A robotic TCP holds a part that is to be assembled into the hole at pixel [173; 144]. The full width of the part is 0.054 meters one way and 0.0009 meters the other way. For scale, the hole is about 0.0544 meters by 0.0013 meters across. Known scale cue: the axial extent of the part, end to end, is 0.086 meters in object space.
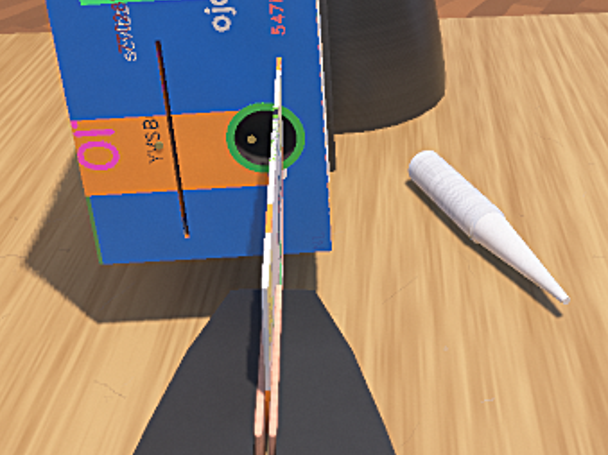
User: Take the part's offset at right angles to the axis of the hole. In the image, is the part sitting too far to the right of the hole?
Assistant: Yes
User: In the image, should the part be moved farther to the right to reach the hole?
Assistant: No
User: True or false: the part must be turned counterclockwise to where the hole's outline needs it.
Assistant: True
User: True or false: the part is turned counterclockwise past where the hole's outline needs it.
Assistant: False
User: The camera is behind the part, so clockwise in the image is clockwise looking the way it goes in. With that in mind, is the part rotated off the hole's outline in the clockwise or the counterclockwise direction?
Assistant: It's rotated off in the clockwise direction.
